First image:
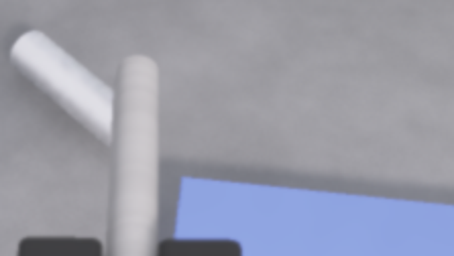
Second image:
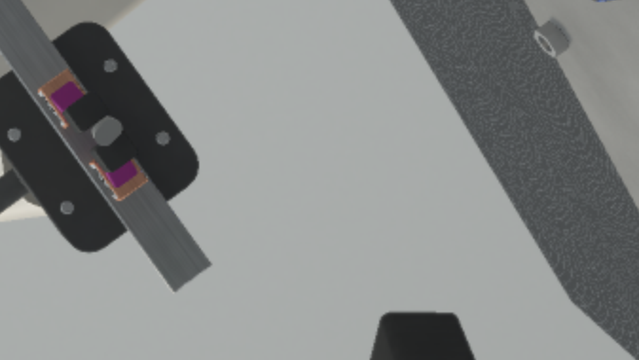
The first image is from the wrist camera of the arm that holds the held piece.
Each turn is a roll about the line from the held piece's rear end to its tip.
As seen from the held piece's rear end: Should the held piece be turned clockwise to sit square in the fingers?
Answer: no
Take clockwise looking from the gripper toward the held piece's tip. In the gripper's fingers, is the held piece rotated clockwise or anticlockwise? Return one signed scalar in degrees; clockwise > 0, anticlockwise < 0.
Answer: 10
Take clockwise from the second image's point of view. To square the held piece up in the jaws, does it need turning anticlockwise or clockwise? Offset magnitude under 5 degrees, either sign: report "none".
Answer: clockwise
